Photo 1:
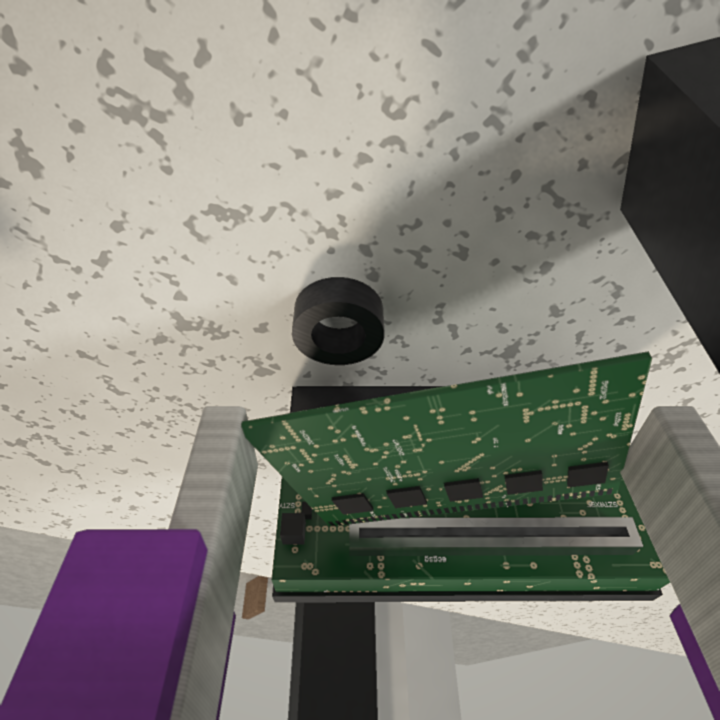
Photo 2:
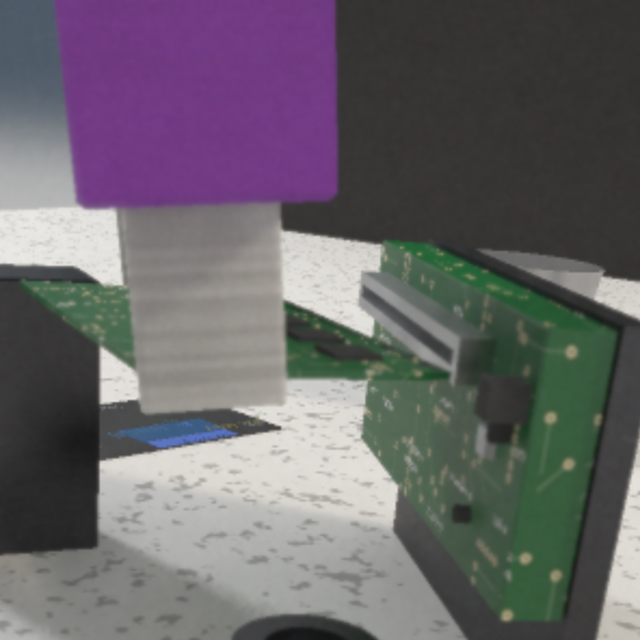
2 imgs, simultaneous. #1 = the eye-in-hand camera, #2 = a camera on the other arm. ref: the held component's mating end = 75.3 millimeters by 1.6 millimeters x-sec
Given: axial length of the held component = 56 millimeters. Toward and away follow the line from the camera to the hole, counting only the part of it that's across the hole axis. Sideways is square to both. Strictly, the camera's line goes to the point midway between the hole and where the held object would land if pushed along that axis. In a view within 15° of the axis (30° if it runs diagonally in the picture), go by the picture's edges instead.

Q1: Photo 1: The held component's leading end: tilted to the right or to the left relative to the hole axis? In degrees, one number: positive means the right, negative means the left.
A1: 13
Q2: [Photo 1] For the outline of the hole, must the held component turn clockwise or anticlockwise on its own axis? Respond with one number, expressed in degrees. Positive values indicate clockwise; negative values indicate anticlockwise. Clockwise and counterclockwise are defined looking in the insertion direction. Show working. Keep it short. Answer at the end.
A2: Across its leading end, its midline runs from [335, 523] to [609, 491]
Matched to the hole, that would run from [335, 524] to [609, 491]
So it's rolled about 0°
Final answer: 0
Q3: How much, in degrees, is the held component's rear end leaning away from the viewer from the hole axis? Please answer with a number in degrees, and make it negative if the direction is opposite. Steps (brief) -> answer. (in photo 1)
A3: Leading end at [463, 508]
50 mm back along its center line: [430, 411]
If it were straight, that would be at [508, 398]
The difference has a component of 37.6 px toward the viewer
At about 4.25 px/mm, that's 37.6 / 4.25 = 8.8 mm
Its rear end leans asin(8.8 / 50) = 10° that way, so its leading end points away from the viewer
Final answer: -10
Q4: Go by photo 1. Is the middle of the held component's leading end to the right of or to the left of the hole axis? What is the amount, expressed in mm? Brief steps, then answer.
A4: Leading end at [463, 508], hole at [493, 532]
Gap along the axis ≈ 13.3 mm
Pushed straight in, it lands at [456, 528]
Its miss has a component of 35.7 px to the left
Scale that way ≈ 3.74 px/mm
Offset = 35.7 / 3.74 = 9.5 mm
Final answer: left, 9.5 mm
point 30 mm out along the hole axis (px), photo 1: [520, 484]
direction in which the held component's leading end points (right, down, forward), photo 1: [0.29, 0.60, 0.75]
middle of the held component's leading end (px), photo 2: [348, 331]
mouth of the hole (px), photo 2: [400, 319]
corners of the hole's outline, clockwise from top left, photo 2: [362, 284], [453, 349], [450, 366], [361, 296]
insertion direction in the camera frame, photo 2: [0.98, 0.01, 0.21]
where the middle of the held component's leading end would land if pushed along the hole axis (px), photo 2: [412, 335]
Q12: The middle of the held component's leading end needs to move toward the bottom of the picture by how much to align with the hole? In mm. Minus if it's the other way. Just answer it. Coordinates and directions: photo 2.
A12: -3.0
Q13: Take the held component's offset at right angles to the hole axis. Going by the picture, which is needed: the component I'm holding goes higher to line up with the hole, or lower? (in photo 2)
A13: higher
